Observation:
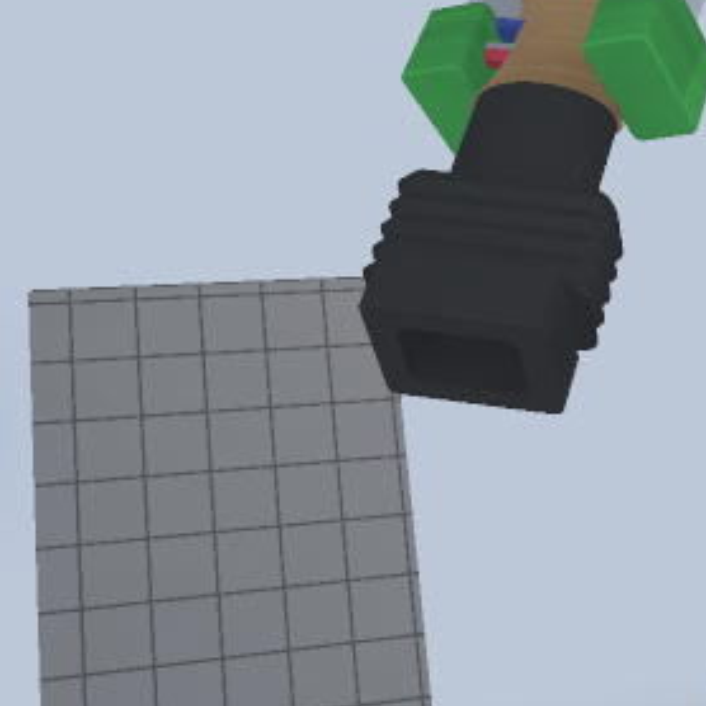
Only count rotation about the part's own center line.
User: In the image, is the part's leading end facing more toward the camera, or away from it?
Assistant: toward
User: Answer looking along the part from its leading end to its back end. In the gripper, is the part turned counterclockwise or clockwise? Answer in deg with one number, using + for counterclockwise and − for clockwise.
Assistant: -20
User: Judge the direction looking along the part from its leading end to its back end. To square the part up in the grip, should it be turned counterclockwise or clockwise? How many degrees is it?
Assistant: 20° counterclockwise
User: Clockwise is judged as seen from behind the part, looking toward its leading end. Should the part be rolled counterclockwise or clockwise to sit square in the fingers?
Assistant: clockwise
